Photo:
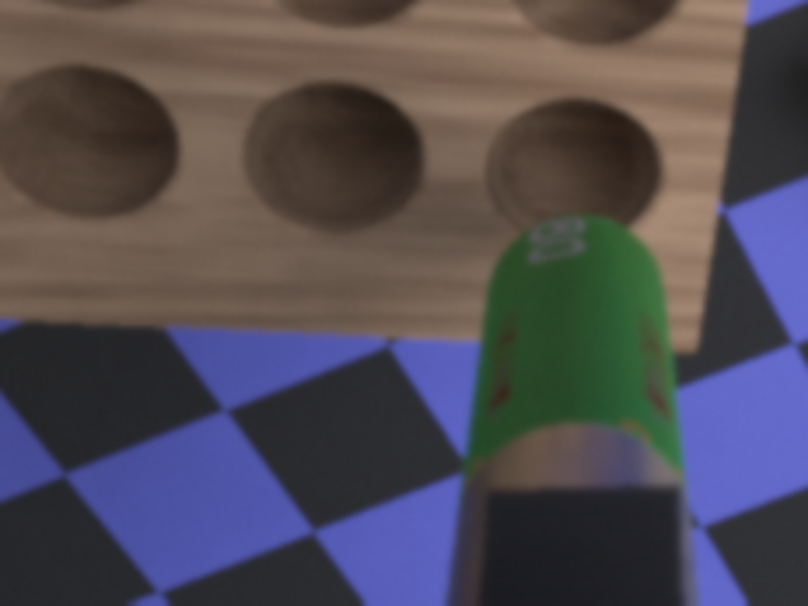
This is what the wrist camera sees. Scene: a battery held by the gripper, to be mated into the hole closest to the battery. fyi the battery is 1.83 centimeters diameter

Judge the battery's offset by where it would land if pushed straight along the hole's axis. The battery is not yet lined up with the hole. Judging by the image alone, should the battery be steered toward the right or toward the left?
Toward the left

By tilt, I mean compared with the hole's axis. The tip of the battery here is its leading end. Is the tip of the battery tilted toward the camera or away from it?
away

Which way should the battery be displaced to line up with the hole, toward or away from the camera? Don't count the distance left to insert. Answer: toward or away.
away
